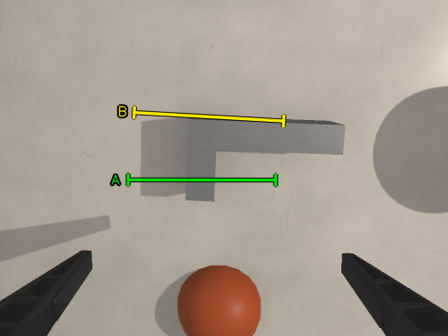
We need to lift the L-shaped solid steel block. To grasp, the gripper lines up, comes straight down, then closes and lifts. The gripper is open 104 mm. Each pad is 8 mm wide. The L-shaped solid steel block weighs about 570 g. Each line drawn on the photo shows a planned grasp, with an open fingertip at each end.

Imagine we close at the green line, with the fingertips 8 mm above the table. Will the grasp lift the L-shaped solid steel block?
Yes
